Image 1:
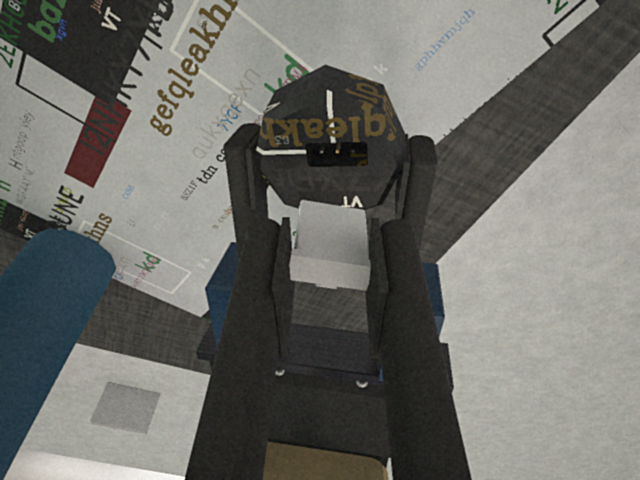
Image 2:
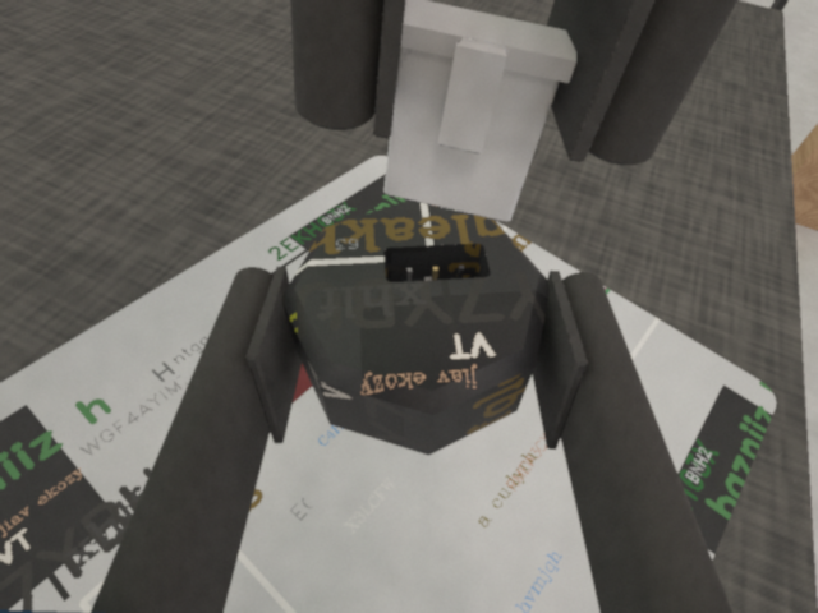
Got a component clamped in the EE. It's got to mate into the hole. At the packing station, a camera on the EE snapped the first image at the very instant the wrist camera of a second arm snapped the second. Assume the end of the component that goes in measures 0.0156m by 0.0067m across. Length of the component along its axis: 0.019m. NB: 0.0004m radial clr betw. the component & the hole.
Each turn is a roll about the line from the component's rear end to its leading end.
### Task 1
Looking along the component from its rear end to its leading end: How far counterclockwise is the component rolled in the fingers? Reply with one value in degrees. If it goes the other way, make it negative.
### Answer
-11
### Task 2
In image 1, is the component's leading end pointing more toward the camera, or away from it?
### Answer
Away
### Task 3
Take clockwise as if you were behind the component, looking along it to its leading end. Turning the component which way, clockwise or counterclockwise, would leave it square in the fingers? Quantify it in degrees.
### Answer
11° counterclockwise
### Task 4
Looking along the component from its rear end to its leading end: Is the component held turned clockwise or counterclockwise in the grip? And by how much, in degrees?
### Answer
11° clockwise
